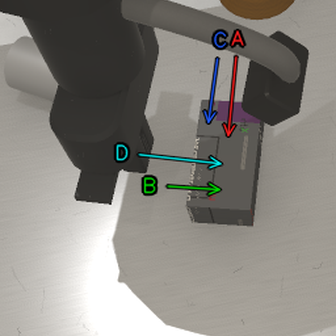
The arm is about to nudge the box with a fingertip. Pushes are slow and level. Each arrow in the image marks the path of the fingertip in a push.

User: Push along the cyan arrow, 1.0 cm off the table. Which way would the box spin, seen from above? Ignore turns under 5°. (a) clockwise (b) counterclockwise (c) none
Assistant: c
